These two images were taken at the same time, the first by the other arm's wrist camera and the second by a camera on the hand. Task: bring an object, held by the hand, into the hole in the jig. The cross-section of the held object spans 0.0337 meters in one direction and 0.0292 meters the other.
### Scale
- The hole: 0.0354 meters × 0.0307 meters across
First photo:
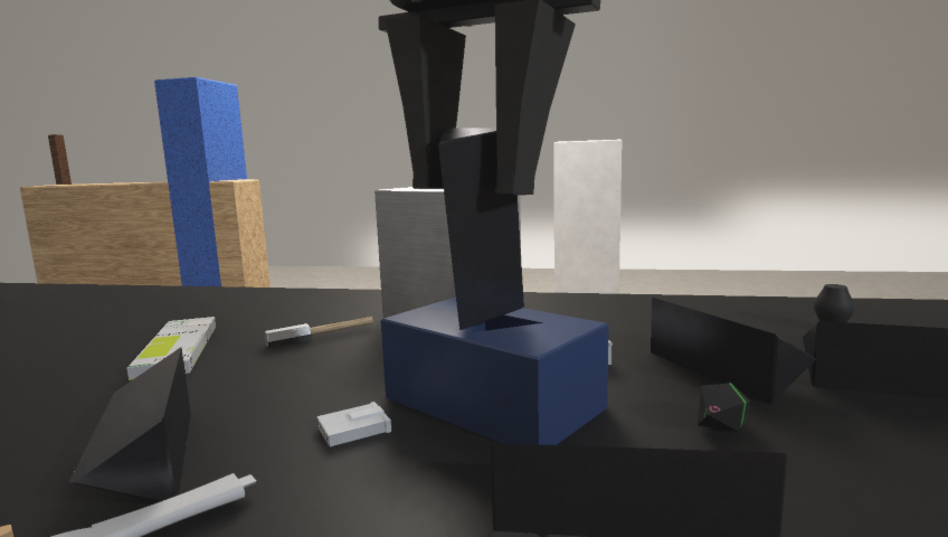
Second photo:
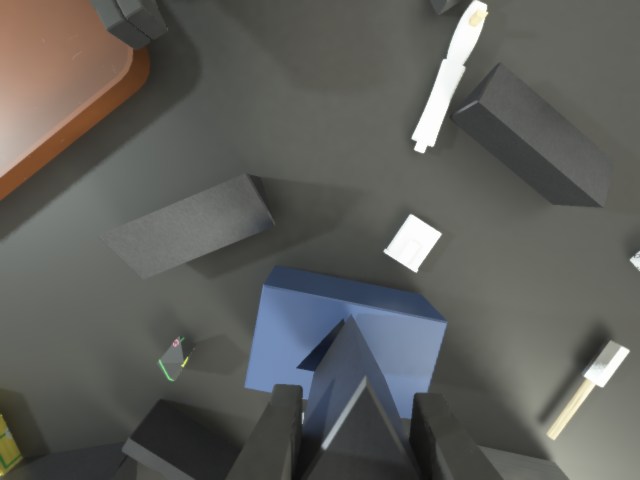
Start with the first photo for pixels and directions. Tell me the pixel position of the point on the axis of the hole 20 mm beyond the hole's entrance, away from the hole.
(498, 279)
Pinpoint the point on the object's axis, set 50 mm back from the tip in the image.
(472, 207)
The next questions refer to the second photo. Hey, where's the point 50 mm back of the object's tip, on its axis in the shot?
(355, 401)
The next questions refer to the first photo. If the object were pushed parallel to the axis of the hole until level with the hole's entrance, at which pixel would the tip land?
(482, 322)
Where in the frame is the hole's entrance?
(499, 321)
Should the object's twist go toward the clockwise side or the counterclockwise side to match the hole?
clockwise
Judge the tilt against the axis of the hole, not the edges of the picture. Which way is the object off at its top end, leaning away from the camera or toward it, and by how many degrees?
Toward the camera, 12°
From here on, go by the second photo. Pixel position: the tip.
(349, 354)
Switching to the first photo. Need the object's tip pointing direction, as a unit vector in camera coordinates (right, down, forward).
[0.09, 0.91, 0.39]
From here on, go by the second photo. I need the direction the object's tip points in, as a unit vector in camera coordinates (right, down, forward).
[0.06, 0.06, 1.00]
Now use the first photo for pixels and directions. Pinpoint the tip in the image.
(482, 311)
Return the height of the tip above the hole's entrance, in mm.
5 mm
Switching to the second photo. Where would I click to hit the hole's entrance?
(334, 356)
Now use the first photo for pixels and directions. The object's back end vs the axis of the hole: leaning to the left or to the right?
left
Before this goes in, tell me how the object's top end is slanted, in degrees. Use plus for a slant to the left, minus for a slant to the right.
+3°
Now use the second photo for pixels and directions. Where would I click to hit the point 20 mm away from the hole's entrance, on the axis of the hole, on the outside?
(336, 380)
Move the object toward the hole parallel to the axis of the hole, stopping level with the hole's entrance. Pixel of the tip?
(348, 348)
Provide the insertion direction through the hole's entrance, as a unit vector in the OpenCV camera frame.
[0.01, -0.16, 0.99]
